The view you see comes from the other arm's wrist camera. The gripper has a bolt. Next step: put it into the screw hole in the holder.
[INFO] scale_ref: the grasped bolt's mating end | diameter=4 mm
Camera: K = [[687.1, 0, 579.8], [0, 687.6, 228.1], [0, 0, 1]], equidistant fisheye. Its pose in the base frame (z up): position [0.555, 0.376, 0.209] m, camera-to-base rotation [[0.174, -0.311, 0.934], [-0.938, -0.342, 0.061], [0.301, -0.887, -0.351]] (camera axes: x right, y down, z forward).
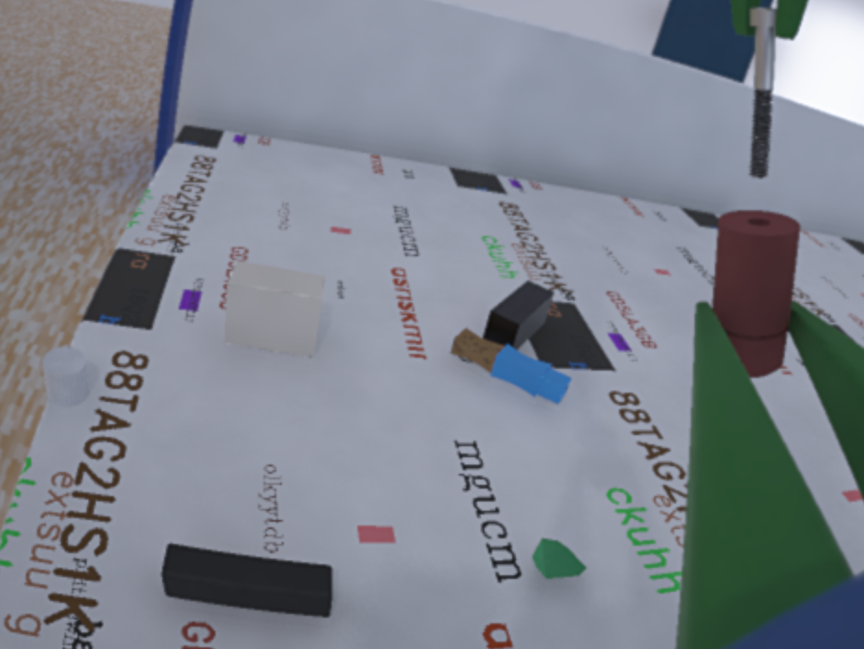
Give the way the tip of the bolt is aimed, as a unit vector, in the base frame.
[0.00, -0.31, -0.95]
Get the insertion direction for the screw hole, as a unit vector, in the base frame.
[0.00, -0.31, -0.95]
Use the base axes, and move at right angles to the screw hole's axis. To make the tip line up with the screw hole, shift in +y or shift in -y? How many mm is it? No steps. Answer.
-y, 1 mm
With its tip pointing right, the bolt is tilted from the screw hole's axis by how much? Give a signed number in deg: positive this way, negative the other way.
0
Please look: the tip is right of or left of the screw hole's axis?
left
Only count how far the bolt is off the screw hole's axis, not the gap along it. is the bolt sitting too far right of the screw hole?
no
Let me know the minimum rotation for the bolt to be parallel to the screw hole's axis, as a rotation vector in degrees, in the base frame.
[0, 0, 0]
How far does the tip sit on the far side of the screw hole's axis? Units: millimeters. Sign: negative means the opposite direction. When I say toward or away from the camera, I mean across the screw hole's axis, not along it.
-2
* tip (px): (758, 176)
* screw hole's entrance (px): (759, 222)
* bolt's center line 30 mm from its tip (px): (766, 19)
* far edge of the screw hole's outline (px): (759, 218)
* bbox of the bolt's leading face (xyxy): [748, 173, 768, 178]
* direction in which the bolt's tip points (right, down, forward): [0.00, 0.95, 0.32]
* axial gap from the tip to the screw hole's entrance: 10 mm
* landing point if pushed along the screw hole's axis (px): (754, 224)
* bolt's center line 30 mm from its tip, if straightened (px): (766, 19)
